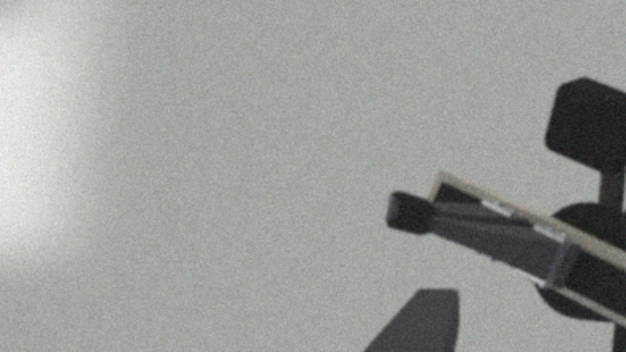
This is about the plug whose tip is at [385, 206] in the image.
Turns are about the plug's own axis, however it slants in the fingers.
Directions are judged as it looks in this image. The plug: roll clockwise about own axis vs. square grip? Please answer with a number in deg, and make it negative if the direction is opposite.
-18.9
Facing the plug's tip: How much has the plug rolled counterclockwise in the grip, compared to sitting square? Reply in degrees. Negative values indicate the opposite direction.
18.9
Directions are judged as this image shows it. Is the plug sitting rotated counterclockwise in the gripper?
yes
